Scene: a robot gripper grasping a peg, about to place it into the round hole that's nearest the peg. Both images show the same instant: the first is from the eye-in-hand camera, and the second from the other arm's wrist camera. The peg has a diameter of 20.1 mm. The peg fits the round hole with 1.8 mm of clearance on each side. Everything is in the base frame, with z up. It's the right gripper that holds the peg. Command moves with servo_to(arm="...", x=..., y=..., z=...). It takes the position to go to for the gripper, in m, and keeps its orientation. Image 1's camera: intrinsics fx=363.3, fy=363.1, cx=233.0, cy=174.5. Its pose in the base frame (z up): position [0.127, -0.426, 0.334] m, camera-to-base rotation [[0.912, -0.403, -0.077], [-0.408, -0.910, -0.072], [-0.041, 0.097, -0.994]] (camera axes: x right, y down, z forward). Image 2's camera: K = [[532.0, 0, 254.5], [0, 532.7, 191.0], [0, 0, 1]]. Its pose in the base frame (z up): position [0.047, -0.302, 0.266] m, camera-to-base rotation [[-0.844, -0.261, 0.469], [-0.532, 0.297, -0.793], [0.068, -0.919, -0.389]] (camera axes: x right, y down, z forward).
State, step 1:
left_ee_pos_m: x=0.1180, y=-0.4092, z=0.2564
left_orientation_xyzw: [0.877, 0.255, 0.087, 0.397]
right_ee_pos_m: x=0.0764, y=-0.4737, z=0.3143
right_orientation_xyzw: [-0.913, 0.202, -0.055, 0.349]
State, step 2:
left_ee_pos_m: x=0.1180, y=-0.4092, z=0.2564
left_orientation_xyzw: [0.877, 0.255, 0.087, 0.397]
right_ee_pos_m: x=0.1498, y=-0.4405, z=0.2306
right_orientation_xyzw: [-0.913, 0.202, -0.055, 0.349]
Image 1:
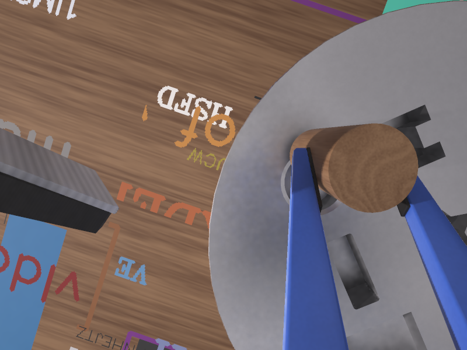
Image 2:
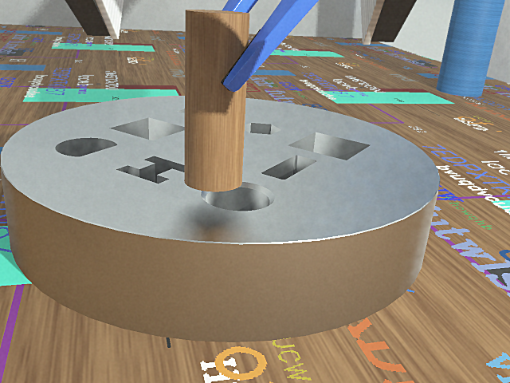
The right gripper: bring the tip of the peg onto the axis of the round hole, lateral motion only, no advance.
servo_to(arm="right", x=0.1461, y=-0.4512, z=0.2306)
